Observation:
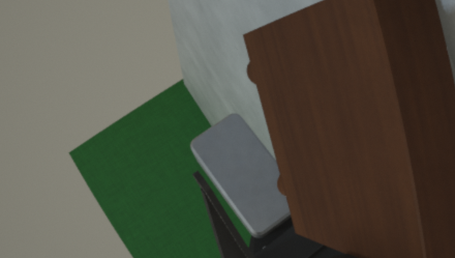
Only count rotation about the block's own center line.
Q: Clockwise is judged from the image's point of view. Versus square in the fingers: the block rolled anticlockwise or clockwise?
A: anticlockwise

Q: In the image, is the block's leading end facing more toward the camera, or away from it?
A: away

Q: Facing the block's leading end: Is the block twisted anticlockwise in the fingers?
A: no
